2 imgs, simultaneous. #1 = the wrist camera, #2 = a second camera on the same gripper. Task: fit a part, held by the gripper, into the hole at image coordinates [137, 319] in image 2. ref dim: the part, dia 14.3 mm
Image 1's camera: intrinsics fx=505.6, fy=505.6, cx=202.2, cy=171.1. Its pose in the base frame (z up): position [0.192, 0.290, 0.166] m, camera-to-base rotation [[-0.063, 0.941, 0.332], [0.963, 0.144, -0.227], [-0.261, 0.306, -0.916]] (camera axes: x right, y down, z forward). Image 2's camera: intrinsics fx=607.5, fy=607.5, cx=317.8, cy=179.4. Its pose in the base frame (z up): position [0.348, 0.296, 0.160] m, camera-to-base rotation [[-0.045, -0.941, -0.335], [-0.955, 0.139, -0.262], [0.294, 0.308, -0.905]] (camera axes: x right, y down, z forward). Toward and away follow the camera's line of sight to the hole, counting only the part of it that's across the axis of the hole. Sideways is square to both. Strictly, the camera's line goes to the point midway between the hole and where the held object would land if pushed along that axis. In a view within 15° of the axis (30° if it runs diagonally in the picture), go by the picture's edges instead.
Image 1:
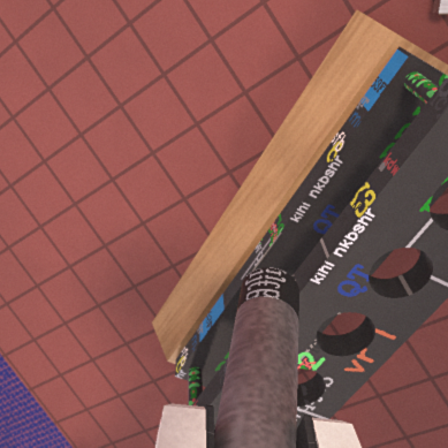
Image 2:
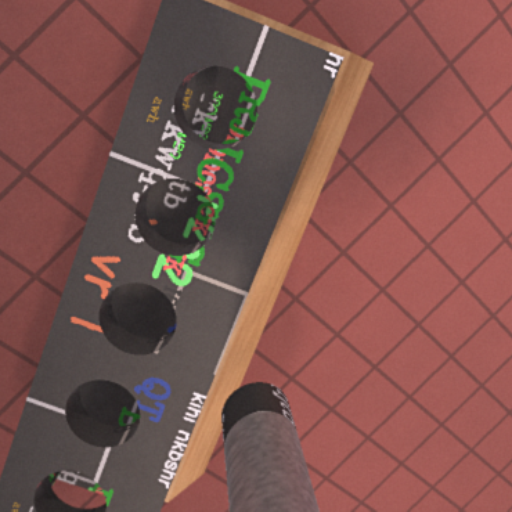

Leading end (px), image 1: [270, 290]
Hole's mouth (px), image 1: [345, 334]
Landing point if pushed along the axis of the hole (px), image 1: [267, 276]
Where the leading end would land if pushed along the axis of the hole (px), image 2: [258, 397]
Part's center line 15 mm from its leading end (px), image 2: [264, 458]
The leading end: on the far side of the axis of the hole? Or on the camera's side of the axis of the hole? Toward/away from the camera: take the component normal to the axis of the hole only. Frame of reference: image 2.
Far side
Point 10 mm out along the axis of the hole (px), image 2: [122, 340]
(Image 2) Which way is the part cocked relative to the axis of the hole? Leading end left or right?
Left
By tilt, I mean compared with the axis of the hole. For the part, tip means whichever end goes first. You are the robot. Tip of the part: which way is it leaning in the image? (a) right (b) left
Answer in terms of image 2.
b
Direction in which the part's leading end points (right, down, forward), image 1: [0.18, -0.43, 0.88]
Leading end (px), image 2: [255, 412]
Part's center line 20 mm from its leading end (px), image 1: [264, 350]
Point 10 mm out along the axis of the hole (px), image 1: [356, 363]
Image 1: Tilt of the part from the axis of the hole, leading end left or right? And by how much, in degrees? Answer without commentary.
11° right
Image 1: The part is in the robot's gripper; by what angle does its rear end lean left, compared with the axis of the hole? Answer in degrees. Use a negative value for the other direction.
11
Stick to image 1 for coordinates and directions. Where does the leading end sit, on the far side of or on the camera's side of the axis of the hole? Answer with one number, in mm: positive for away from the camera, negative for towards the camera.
-27
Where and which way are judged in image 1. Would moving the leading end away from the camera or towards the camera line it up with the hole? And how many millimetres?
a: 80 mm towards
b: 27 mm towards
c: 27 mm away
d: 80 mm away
c
